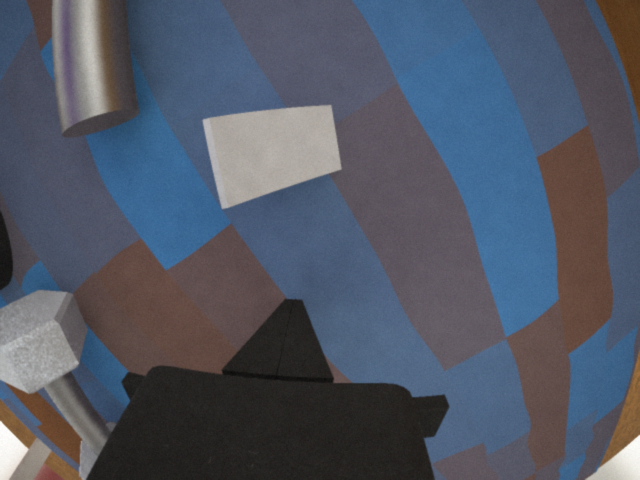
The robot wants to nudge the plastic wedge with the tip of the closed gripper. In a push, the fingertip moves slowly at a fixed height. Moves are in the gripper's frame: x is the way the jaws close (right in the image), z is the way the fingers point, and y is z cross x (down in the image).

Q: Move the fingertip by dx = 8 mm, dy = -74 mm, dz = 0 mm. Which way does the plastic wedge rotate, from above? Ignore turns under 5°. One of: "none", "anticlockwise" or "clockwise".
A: anticlockwise

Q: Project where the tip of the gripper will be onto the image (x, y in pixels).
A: (317, 142)

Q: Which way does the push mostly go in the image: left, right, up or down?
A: up

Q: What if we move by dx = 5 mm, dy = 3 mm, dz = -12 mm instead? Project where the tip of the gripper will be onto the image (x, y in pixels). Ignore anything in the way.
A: (303, 335)
